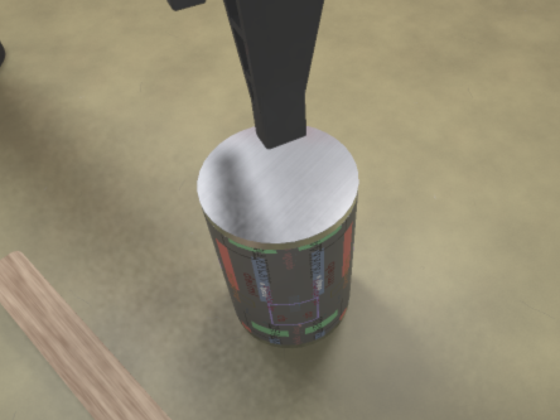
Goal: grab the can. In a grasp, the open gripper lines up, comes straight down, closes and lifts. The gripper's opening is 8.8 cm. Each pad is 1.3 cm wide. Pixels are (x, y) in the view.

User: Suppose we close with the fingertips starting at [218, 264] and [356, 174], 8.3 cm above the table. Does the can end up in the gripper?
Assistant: Yes
